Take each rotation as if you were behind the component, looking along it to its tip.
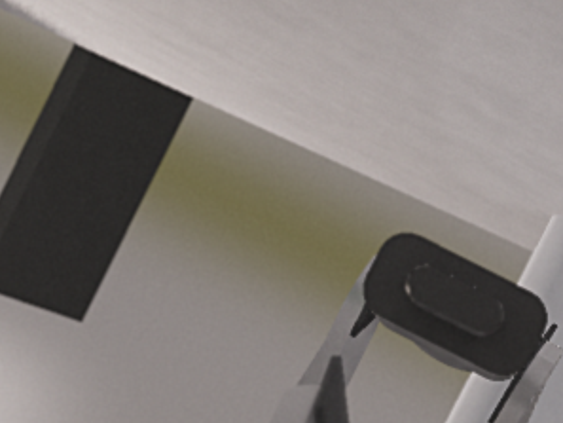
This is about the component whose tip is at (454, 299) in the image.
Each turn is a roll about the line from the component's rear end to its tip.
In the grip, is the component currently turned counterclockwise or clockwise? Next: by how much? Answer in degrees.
Clockwise, 5 degrees
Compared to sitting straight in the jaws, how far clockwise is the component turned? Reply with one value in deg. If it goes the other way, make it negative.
5
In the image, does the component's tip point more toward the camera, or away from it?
Toward
